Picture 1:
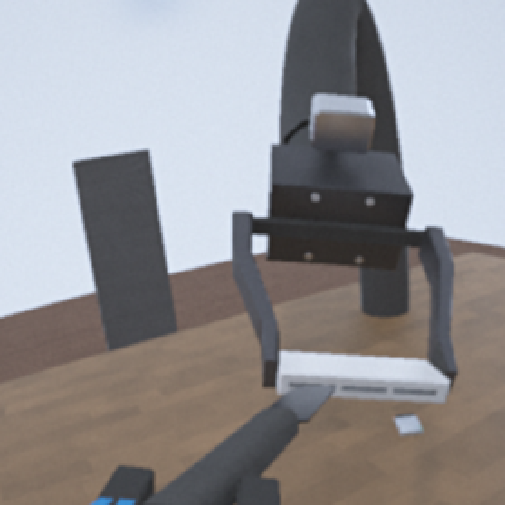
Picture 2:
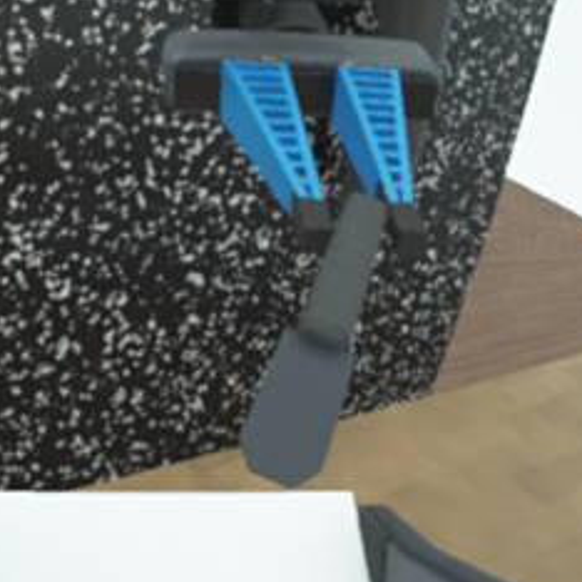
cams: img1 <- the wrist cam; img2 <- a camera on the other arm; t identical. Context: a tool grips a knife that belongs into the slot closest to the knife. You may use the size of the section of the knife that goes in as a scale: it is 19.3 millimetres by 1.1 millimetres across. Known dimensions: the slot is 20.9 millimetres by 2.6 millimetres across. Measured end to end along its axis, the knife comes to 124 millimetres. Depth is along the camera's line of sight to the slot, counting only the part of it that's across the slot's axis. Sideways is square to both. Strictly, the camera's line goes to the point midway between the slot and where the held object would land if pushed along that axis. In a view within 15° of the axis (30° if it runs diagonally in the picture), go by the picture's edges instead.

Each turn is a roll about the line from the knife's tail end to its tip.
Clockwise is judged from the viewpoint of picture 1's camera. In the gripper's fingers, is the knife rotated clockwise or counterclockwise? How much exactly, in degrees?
12 degrees counterclockwise
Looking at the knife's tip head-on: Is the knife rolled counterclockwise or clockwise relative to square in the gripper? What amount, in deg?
12 degrees clockwise
